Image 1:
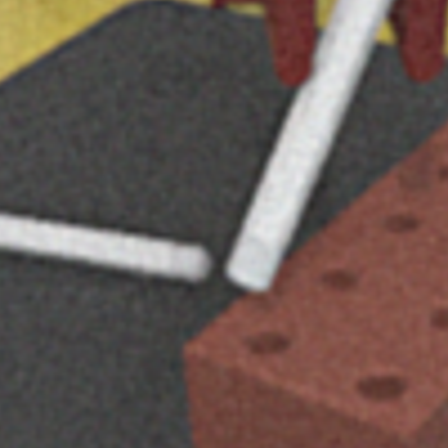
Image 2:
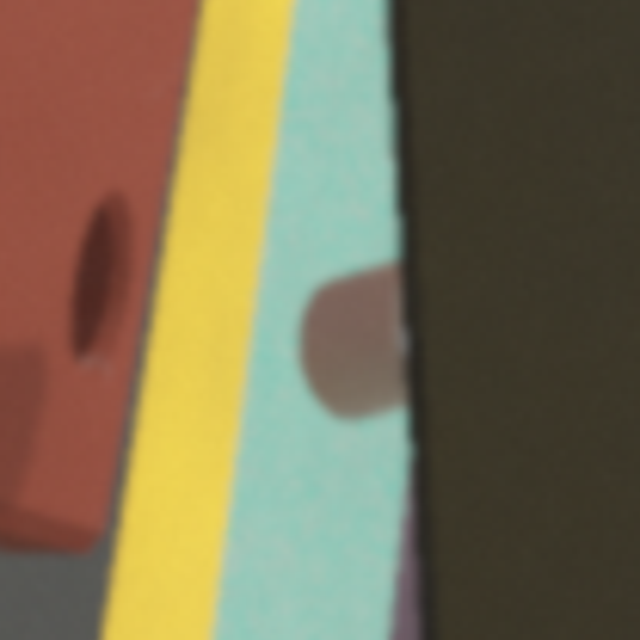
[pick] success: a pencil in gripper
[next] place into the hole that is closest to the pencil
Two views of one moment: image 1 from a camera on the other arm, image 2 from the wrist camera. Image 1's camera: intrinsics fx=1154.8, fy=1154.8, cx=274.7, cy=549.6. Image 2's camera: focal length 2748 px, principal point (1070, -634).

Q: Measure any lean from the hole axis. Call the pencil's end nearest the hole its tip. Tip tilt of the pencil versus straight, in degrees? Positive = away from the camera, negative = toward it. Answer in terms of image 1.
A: -21.7°
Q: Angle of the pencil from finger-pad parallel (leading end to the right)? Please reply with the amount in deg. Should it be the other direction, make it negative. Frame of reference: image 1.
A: -25.2
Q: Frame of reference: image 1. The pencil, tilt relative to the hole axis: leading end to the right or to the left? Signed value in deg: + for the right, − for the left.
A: -26.1
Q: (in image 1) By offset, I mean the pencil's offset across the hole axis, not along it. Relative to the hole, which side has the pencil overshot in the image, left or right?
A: Left
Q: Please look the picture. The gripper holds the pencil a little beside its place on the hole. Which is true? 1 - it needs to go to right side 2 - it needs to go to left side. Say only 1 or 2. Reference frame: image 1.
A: 1
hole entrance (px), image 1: (268, 339)
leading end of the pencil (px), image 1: (245, 282)
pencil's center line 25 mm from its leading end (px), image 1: (289, 178)
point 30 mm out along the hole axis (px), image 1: (263, 228)
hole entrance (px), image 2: (102, 283)
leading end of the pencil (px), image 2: (338, 351)
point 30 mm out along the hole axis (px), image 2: (532, 297)
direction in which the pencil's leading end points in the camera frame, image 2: [-0.85, 0.35, 0.39]
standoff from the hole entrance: 16 mm
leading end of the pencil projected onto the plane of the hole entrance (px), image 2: (104, 343)
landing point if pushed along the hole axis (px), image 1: (248, 341)
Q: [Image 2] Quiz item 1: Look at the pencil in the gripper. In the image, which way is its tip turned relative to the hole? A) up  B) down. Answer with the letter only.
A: B
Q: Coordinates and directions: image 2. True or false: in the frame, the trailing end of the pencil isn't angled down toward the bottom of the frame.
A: True
